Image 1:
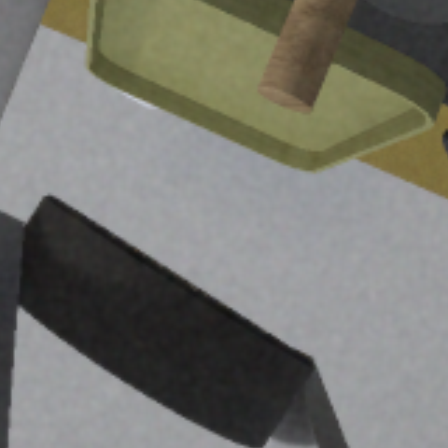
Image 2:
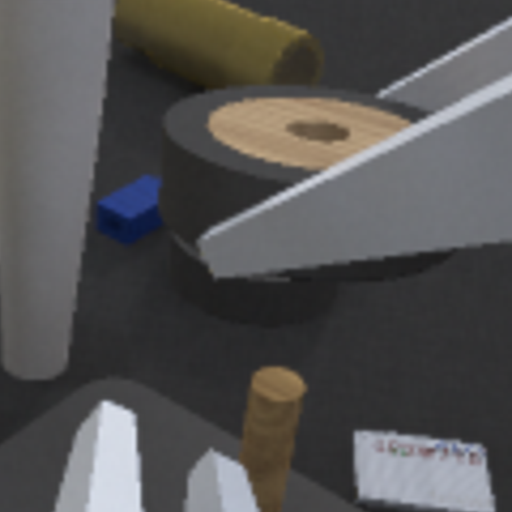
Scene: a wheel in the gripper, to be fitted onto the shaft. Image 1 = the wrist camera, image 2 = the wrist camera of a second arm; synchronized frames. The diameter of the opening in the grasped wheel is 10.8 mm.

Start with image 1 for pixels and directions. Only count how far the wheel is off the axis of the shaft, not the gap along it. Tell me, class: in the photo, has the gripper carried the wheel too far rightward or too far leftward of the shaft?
It has carried it too far leftward.
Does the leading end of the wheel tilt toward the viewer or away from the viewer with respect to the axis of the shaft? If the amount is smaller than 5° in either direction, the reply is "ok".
ok
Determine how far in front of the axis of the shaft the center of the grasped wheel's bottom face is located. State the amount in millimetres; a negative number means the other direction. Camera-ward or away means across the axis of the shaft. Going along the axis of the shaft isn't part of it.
0
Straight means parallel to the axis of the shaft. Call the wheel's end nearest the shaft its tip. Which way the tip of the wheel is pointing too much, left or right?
It points too much to the right.
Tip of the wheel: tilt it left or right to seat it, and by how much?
Left by 9°
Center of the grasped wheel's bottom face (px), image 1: (181, 278)
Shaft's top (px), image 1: (284, 100)
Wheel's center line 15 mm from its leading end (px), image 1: (131, 356)
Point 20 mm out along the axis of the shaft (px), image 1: (236, 210)
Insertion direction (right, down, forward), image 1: [0.41, -0.90, 0.14]
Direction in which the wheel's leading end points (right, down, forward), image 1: [0.54, -0.84, 0.08]
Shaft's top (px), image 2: (278, 384)
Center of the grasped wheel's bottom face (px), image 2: (307, 218)
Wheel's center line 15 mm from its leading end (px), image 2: (317, 135)
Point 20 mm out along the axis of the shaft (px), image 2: (293, 296)
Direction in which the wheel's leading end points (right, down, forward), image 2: [-0.06, 0.91, 0.41]
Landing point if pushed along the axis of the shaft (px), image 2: (280, 371)
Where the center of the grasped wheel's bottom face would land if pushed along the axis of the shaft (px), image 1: (263, 91)
